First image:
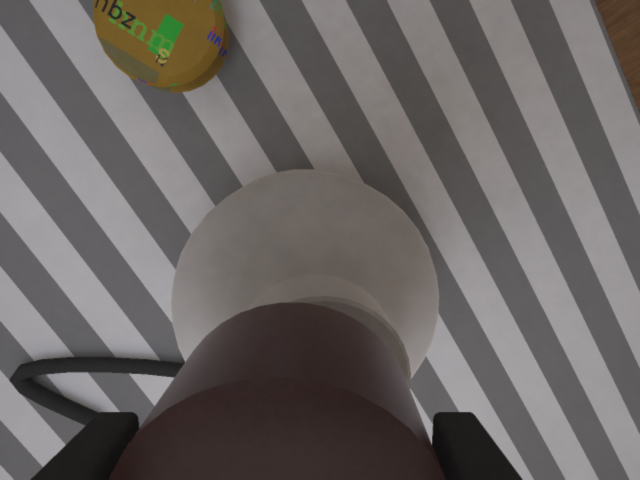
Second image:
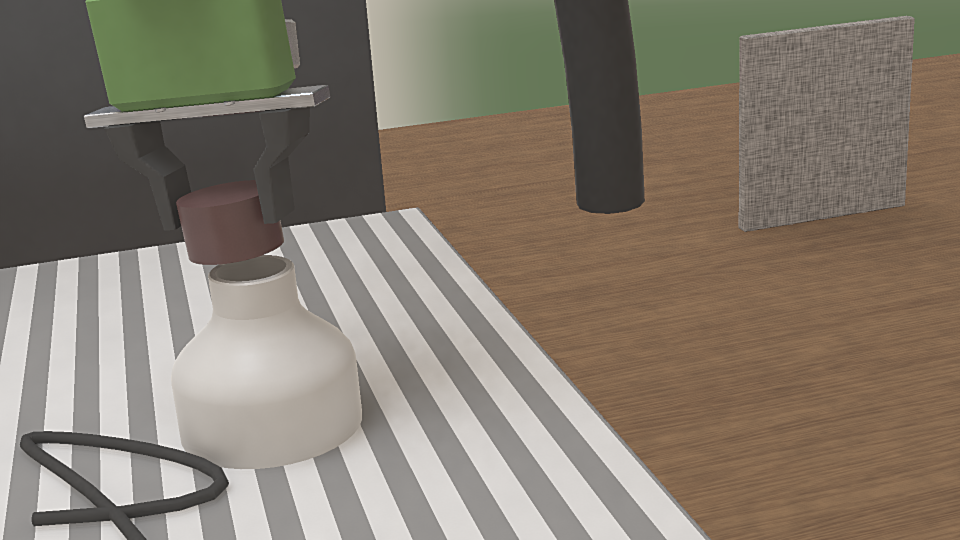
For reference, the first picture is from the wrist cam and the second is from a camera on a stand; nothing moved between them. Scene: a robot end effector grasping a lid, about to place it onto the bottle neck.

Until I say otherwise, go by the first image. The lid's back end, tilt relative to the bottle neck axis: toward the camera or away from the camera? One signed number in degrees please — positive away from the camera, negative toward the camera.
-1

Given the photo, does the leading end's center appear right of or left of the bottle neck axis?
left

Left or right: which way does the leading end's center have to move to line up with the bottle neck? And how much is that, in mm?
right, 5.9 mm

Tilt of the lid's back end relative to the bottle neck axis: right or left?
left

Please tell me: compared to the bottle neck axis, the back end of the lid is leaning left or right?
left

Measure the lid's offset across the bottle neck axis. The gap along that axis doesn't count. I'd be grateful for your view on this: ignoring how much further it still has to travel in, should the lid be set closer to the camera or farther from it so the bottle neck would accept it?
farther

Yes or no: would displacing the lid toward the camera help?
No

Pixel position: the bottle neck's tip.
(320, 386)

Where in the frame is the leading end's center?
(293, 414)

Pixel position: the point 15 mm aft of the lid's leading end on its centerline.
(286, 472)

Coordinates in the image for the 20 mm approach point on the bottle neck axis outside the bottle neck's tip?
(330, 452)

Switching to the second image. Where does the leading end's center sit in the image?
(236, 249)

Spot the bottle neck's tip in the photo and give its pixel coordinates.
(251, 268)

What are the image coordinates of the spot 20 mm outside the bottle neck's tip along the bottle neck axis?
(245, 228)

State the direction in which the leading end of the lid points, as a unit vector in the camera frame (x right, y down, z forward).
[0.14, 0.94, 0.30]

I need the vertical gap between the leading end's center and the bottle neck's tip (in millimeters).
9.4 mm

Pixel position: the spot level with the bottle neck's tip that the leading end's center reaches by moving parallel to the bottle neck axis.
(239, 268)

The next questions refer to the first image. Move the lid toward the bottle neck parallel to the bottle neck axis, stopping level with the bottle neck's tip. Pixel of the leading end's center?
(292, 387)

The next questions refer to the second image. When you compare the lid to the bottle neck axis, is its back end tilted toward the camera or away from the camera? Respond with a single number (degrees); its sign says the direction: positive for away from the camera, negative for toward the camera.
+3

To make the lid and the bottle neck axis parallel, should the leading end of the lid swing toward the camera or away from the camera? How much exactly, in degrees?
away, 3°

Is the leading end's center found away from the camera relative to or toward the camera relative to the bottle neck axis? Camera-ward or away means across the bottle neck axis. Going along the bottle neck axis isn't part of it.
away

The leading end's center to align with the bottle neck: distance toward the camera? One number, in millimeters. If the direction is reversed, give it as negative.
+2.9
